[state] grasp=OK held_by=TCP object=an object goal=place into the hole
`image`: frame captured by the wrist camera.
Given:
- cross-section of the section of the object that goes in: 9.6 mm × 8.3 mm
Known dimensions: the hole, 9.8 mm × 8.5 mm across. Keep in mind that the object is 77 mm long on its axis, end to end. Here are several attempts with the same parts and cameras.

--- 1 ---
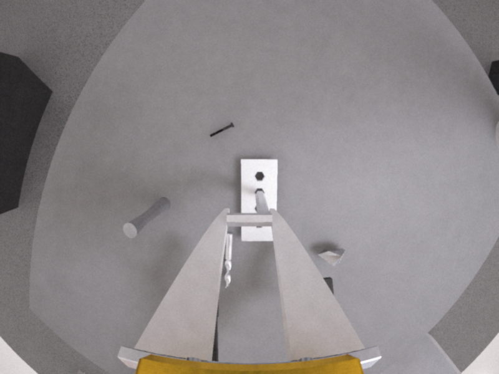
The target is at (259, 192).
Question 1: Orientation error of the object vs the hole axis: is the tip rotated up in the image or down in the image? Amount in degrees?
0 degrees
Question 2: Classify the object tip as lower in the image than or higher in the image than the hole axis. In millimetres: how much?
0.0 mm
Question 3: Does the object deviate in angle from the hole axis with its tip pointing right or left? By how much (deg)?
0 degrees
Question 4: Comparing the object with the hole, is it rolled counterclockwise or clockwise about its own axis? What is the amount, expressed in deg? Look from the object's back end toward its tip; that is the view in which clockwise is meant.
0 degrees
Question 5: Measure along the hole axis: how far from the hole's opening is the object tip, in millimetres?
Can't tell exactly when looking along the axis: probably 0 to 18 mm. A look from the side would help.

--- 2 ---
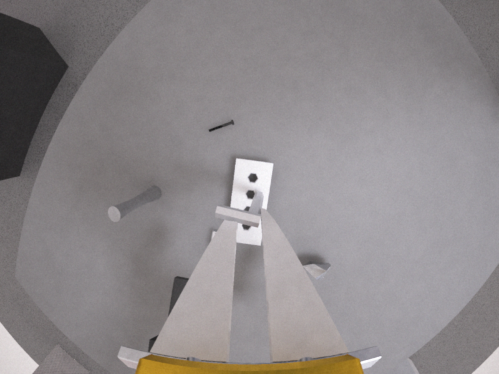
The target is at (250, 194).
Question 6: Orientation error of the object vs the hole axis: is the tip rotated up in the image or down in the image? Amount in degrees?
0 degrees
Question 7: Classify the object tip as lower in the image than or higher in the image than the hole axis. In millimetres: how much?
0.4 mm higher
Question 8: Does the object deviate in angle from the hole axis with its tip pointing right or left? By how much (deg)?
3 degrees right
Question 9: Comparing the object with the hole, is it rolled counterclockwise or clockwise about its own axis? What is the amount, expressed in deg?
5 degrees clockwise
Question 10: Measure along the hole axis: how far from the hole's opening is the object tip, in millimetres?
Can't tell exactly when looking along the axis: probably 0 to 12 mm. A look from the side would help.

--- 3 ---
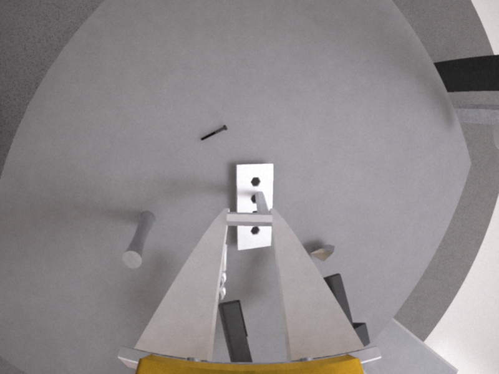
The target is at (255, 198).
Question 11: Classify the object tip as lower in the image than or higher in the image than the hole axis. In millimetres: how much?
4.0 mm higher
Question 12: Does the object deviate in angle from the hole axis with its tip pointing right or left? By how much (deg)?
17 degrees right
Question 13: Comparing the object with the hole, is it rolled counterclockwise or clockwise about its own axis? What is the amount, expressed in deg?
2 degrees clockwise
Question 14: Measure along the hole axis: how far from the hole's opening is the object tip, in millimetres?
1.3 mm

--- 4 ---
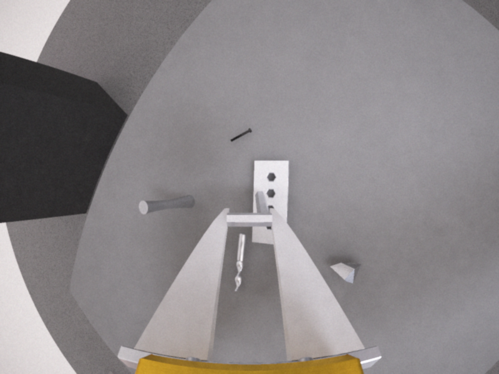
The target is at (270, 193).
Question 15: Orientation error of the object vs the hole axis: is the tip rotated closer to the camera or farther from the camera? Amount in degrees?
17 degrees farther
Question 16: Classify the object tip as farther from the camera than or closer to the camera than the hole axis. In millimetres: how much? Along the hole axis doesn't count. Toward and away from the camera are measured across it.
6.9 mm farther
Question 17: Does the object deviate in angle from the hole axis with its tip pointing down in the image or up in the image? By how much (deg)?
14 degrees up
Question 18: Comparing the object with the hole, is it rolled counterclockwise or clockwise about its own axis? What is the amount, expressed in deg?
0 degrees
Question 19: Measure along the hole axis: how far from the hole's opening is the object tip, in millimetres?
Can't tell exactly when looking along the axis: probably 0 to 24 mm. A look from the side would help.

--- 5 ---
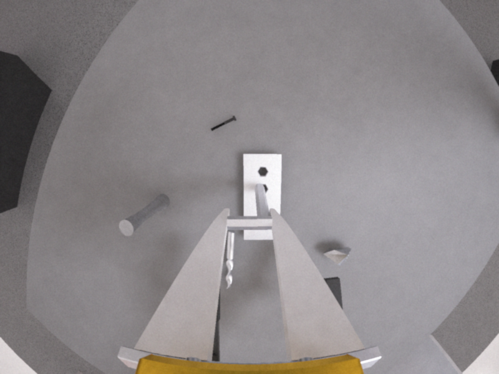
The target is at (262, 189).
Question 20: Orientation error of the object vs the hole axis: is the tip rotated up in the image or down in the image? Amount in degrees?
8 degrees up
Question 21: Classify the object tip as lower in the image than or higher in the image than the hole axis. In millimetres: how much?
2.0 mm higher
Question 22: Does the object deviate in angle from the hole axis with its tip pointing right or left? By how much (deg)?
0 degrees
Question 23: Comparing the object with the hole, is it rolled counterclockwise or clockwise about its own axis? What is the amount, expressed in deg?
0 degrees
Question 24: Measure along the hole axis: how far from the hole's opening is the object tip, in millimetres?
Can't tell exactly when looking along the axis: probably 0 to 9 mm. A look from the side would help.

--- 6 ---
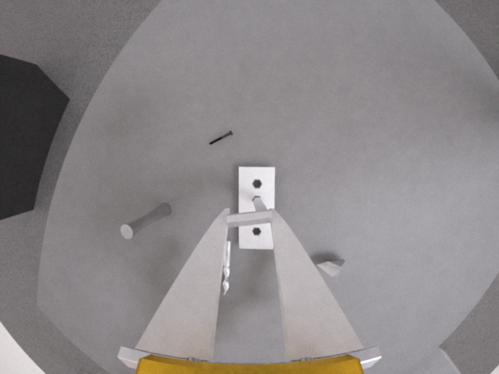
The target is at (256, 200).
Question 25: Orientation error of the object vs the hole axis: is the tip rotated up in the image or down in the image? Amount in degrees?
4 degrees down
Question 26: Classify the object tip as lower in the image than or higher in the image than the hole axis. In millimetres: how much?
0.9 mm higher
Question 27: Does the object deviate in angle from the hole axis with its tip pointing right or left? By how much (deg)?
6 degrees left
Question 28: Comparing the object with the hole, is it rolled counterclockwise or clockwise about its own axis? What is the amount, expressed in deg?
7 degrees counterclockwise
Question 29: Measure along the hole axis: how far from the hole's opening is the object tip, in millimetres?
Can't tell exactly when looking along the axis: probably 0 to 17 mm. A look from the side would help.

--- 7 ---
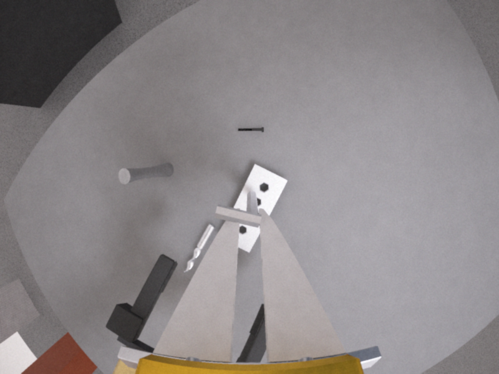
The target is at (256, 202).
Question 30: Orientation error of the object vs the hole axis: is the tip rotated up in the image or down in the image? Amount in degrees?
3 degrees up
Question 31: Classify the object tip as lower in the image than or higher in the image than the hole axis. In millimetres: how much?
8.9 mm higher
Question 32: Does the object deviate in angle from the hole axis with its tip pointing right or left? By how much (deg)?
7 degrees left
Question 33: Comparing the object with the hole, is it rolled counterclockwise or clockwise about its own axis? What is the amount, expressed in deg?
12 degrees counterclockwise
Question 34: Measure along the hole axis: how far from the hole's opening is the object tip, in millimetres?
Can't tell exactly when looking along the axis: probably 0 to 17 mm. A look from the side would help.

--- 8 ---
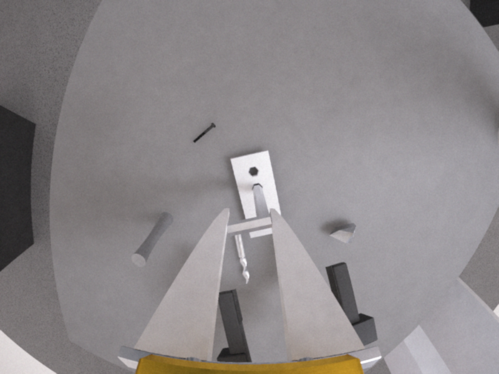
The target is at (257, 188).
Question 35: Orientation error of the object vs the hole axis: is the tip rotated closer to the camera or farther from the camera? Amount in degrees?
0 degrees
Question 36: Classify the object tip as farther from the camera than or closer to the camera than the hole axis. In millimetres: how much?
0.0 mm
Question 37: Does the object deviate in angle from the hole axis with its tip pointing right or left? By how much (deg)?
0 degrees
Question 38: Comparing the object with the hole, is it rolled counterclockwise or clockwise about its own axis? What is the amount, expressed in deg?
0 degrees
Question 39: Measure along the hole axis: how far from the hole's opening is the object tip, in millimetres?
Can't tell exactly from this far: probably 0 to 11 mm. A closer look would settle it.
